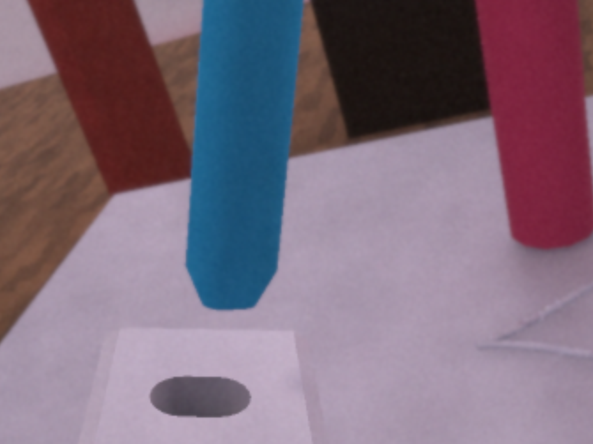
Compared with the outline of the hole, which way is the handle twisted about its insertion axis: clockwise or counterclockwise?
It's twisted counterclockwise.

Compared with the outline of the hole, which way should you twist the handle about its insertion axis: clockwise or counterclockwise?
Twist it clockwise.

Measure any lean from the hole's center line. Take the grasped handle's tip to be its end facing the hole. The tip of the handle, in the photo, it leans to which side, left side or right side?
left

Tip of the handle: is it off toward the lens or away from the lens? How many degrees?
Toward the lens, 8°

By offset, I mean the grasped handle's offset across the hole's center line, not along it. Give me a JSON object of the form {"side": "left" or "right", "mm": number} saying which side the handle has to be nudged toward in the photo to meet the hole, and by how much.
{"side": "left", "mm": 2.9}

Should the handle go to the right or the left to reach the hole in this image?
The left

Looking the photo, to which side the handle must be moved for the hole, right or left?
Left
